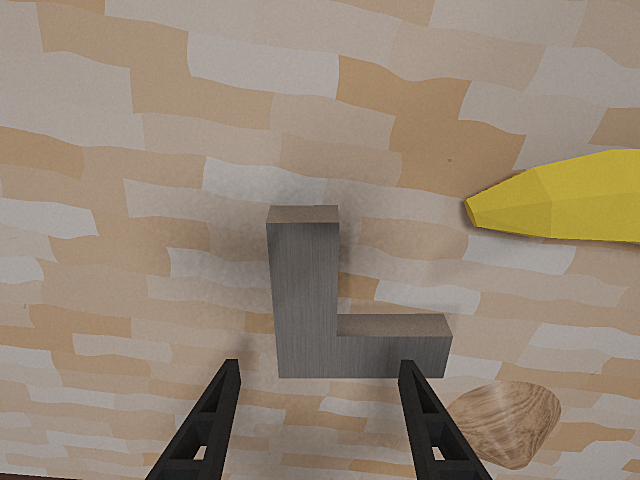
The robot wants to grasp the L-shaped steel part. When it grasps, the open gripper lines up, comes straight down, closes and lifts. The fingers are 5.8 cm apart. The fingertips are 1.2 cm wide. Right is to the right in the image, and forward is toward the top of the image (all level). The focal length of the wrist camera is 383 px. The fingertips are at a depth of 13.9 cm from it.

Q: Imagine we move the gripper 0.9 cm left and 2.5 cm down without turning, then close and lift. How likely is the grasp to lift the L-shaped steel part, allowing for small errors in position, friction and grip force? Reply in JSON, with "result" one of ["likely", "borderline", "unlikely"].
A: {"result": "borderline"}
